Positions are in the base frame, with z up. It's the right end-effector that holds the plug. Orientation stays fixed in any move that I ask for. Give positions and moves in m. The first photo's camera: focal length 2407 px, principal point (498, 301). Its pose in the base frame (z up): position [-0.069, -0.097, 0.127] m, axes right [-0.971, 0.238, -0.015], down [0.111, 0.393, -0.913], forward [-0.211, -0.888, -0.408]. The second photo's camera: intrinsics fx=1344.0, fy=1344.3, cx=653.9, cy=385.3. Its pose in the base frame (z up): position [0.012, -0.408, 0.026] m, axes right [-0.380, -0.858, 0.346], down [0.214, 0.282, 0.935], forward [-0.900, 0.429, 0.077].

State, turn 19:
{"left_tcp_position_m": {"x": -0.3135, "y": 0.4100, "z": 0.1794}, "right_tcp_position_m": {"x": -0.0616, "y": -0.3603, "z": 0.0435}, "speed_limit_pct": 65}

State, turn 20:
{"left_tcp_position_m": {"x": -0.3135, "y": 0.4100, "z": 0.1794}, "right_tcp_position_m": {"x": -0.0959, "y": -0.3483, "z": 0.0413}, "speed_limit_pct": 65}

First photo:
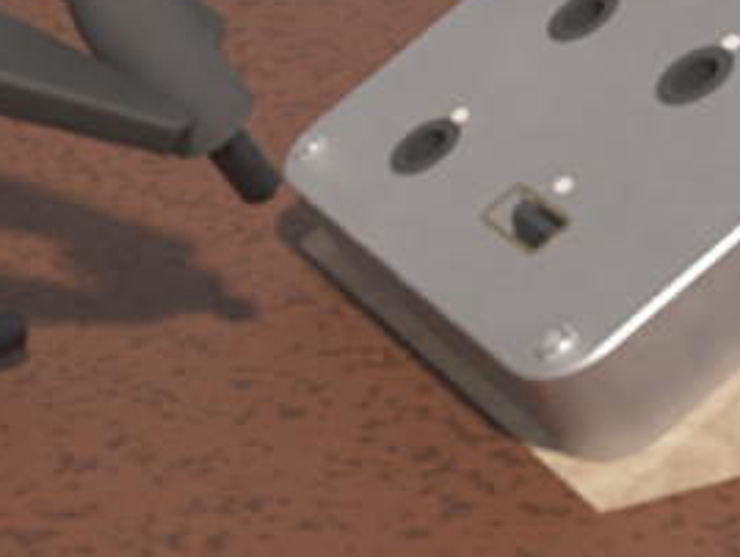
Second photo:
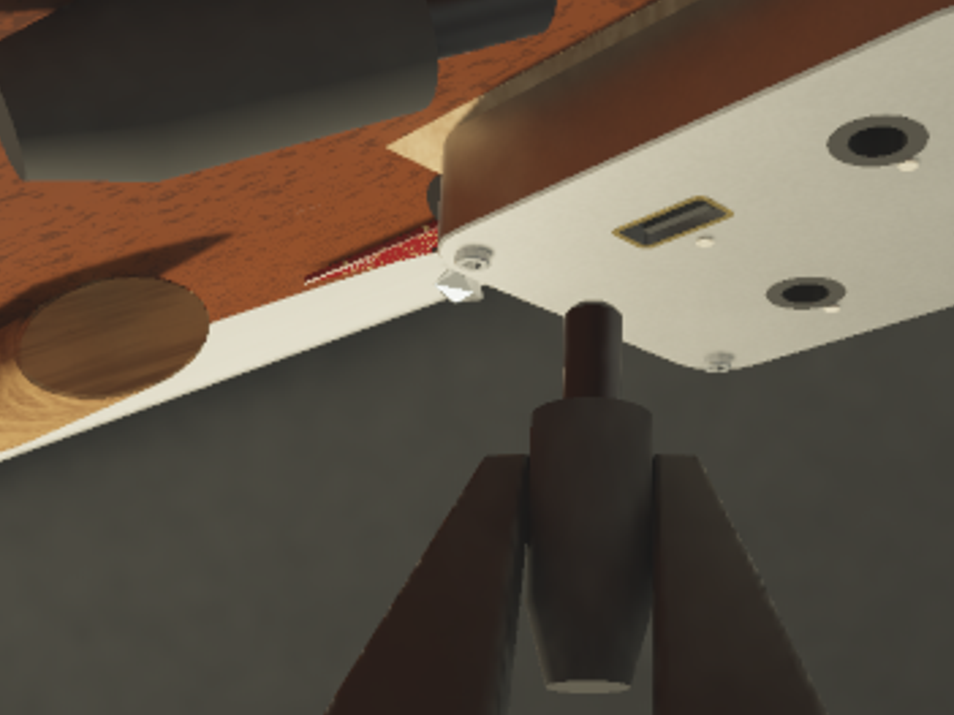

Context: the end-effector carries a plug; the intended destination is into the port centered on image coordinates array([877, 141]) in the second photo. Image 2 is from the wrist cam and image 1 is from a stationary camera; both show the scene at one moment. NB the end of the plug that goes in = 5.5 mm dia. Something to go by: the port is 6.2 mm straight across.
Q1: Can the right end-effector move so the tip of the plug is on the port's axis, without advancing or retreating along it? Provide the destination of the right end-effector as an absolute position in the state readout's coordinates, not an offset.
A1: {"x": -0.1095, "y": -0.3711, "z": 0.0525}
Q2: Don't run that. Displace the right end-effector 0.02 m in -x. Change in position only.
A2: {"x": -0.0200, "y": 0.0000, "z": 0.0000}
